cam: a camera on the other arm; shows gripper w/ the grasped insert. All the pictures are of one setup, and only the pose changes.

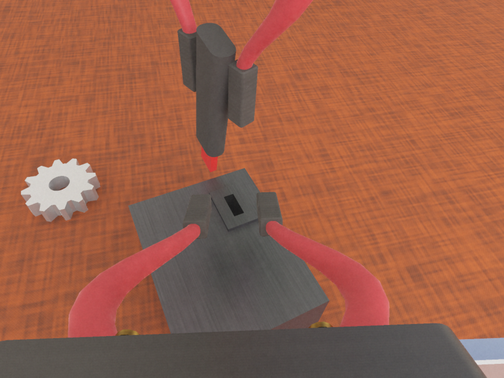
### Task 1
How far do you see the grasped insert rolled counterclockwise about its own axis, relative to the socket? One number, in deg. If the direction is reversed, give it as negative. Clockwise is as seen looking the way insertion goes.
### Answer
4

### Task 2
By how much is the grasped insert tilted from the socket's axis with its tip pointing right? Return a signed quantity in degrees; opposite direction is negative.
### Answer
-4

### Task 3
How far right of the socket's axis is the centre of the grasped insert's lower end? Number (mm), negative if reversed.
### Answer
-12

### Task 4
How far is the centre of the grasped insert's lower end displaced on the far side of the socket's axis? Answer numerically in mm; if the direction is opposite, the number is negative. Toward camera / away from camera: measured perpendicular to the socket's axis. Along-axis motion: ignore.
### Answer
26

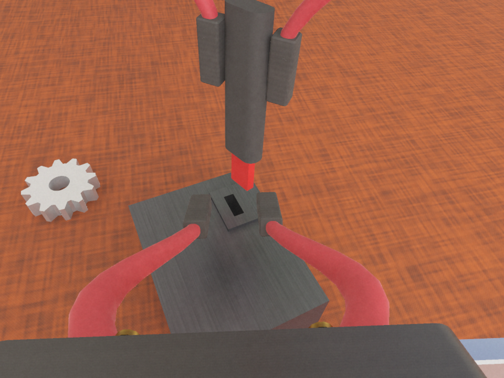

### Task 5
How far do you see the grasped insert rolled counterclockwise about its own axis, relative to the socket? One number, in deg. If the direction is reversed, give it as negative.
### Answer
16

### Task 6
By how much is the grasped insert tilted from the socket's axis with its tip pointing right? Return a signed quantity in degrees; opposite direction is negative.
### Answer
0

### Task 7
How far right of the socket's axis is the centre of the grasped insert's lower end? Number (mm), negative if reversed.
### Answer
4

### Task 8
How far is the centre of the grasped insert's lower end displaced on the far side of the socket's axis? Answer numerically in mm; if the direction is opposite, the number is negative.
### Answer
2

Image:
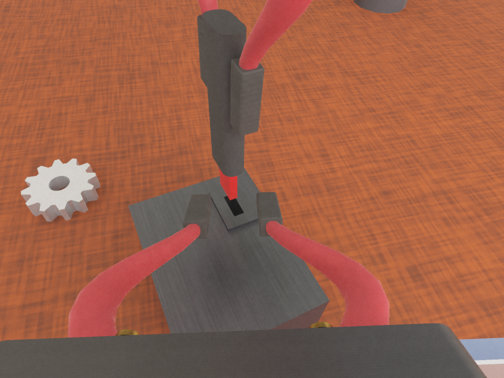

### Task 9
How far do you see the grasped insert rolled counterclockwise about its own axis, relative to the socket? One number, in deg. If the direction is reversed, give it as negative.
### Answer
0

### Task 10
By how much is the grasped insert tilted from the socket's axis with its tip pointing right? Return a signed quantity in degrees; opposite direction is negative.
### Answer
1

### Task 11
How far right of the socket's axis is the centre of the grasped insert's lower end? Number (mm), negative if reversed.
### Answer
-2

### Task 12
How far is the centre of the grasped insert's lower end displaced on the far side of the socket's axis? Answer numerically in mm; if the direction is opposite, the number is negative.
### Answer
-1

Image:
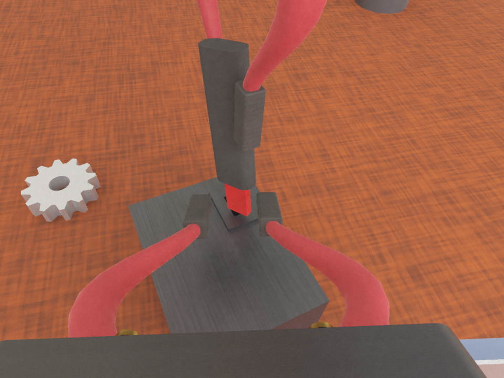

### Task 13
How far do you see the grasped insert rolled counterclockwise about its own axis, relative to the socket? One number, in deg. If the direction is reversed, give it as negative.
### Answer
30

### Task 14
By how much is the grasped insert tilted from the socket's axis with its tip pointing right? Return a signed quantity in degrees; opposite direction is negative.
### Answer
5

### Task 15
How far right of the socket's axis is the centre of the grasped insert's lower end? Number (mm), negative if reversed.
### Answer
3

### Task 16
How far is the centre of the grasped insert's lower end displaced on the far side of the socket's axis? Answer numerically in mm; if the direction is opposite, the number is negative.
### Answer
-5

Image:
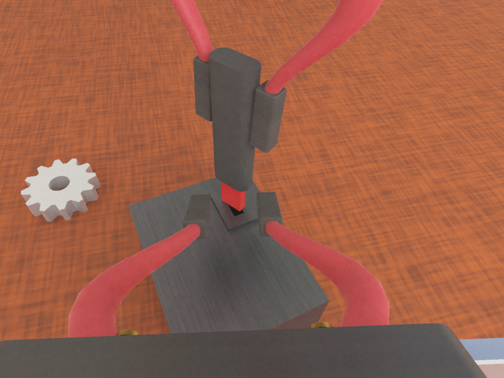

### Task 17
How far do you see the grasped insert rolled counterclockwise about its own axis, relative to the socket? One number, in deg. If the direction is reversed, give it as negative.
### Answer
28

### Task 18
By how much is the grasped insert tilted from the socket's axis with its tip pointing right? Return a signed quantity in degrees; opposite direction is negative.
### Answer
0

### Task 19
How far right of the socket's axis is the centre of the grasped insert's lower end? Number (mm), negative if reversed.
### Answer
0

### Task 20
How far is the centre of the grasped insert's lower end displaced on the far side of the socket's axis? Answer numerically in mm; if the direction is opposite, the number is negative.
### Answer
1

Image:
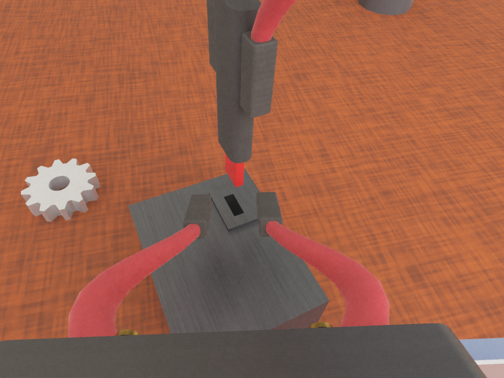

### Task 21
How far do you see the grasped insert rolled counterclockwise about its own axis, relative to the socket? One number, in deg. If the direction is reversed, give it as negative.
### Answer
0

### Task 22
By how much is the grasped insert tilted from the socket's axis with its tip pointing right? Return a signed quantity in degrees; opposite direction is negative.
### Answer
0

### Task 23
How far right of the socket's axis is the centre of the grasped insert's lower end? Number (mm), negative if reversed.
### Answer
0

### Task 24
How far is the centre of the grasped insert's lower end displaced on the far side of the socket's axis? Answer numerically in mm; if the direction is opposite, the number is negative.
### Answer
0

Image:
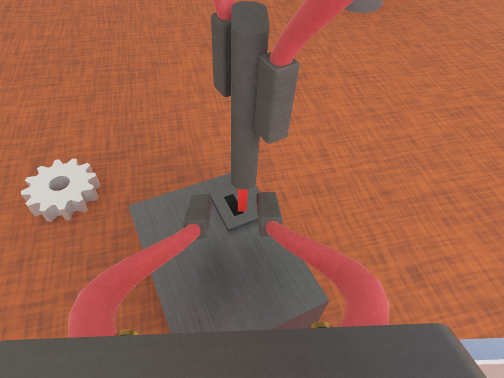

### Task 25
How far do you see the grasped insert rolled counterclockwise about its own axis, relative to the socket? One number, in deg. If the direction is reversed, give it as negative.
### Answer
-24

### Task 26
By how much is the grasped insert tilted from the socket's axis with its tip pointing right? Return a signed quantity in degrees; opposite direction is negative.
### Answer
0

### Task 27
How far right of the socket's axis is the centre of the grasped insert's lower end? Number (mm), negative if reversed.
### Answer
4

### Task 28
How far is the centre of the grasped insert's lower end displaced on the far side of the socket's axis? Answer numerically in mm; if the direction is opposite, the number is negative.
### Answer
-13

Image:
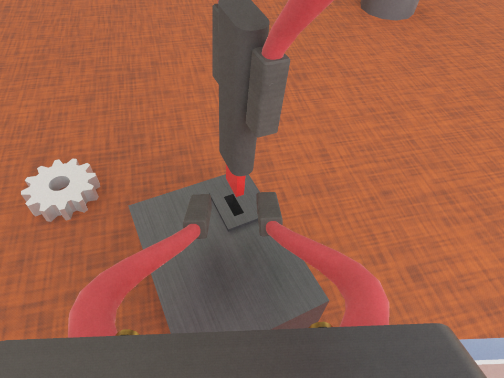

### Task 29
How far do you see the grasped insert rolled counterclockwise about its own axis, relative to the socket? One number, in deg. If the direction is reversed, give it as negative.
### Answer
0

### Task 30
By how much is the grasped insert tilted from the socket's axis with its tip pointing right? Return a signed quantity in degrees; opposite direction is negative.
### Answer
-1

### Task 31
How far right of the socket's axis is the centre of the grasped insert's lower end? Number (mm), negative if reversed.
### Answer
0

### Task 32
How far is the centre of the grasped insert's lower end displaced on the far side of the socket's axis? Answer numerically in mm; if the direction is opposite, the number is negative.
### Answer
-5
